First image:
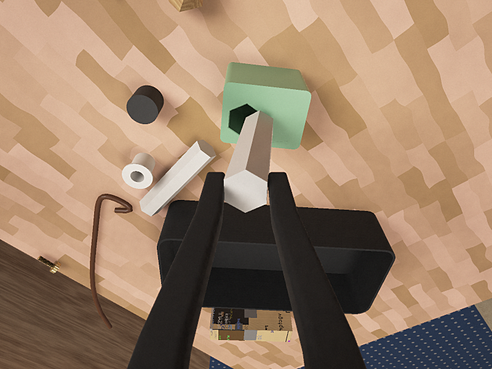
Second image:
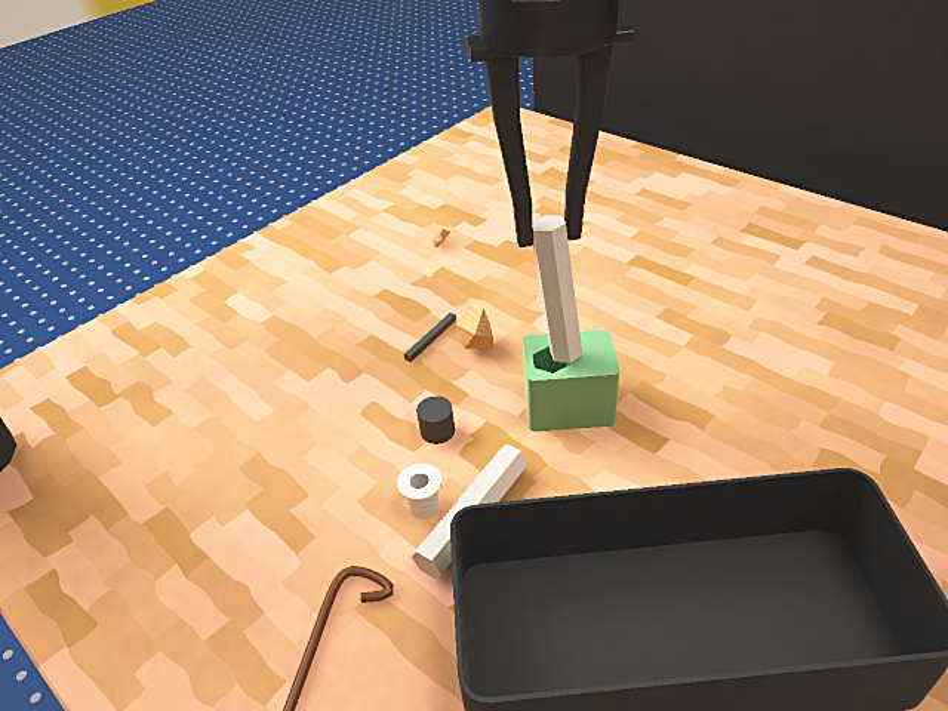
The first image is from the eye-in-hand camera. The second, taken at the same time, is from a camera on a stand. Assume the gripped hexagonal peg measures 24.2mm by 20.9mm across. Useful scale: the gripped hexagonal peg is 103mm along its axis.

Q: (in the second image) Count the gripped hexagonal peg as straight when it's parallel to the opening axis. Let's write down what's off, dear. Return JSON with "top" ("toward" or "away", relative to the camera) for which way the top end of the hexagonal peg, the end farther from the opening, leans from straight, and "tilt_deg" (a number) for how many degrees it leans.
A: {"top": "away", "tilt_deg": 6}
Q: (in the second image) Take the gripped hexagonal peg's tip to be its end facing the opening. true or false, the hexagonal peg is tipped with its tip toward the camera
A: true
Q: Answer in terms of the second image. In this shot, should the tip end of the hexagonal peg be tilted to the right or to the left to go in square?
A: It should be tilted to the left.
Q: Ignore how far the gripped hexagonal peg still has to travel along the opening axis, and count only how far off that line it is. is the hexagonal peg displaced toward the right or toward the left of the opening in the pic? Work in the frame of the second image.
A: toward the right
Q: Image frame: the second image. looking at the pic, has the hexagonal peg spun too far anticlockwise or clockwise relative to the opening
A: anticlockwise
